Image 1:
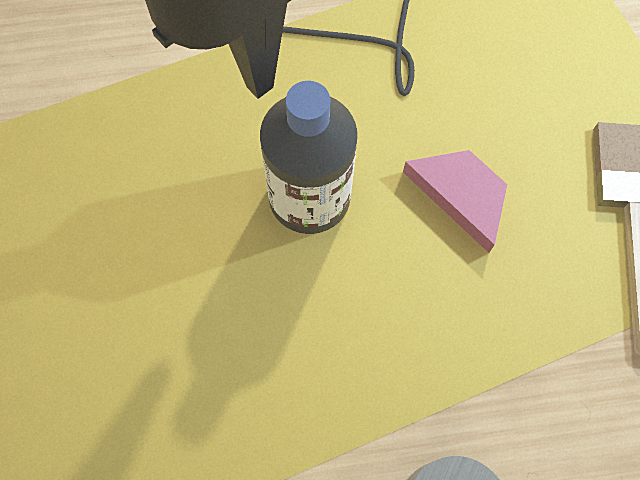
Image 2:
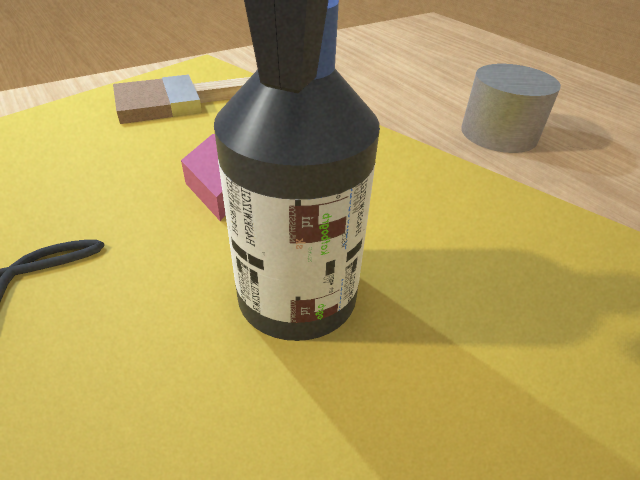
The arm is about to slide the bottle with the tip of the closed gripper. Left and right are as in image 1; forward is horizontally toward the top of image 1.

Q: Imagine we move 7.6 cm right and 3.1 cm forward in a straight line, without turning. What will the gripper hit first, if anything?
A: Nothing
